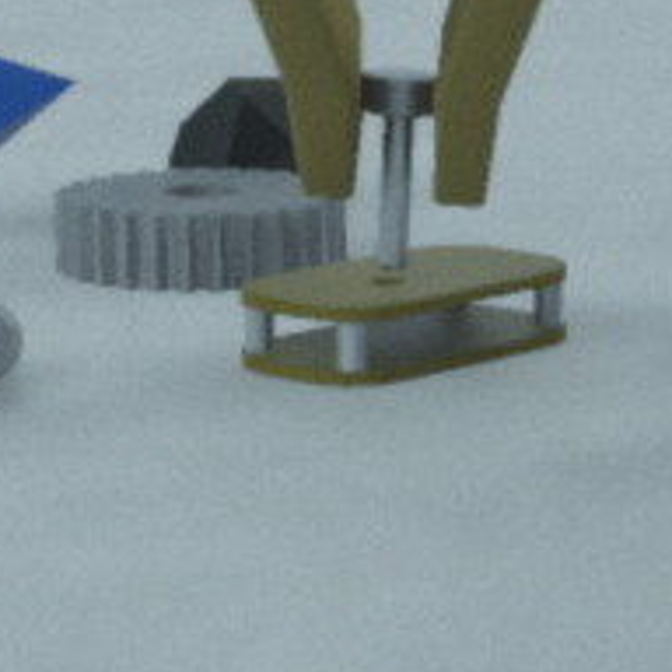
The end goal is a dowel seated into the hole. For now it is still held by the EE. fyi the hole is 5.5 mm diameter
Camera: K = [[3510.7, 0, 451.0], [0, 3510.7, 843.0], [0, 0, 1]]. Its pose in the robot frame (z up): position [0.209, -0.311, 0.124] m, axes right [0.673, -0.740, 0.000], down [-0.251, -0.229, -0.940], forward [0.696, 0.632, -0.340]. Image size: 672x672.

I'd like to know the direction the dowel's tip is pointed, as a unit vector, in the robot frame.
[-0.03, 0.05, -1.00]
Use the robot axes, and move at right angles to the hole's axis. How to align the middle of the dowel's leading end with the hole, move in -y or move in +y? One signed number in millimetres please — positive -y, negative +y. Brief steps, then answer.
Move right ≈ -0.9 mm, along [0.69, -0.73, 0.00]
Move away from the camera ≈ 1.1 mm, along [0.73, 0.69, 0.00]
y: -0.9 × -0.73 + 1.1 × 0.69 = 1.4 mm
Final answer: -1.4
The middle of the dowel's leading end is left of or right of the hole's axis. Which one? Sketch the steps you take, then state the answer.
Tip at (391, 267), hole at (386, 281)
Gap along the axis ≈ 2.5 mm
Pushed straight in, it lands at (391, 282)
Its miss has a component of 5.6 px right
Scale that way ≈ 5.99 px/mm
Offset = 5.6 / 5.99 = 0.9 mm
Final answer: right
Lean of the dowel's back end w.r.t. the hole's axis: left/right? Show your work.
Tip at (391, 267)
30 mm back along its center line: (400, 85)
If it were straight, that would be at (390, 85)
The difference has a component of 9.9 px right
At about 6.12 px/mm, that's 9.9 / 6.12 = 1.6 mm
Its back end leans asin(1.6 / 30) = 3° that way, so its tip points left
Final answer: right
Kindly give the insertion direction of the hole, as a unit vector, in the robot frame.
[0.00, 0.00, -1.00]
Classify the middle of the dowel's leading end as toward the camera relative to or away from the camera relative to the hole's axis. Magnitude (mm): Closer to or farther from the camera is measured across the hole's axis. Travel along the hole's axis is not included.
Can't tell exactly from this view: probably between 9.0 mm toward and 4.0 mm away. I'd look again from closer, or from another side.
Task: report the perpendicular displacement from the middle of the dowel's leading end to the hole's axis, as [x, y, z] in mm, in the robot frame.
[0.2, 1.4, 0.0]
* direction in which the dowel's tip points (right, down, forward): [-0.05, 0.93, 0.35]
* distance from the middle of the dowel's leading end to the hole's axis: 1.5 mm
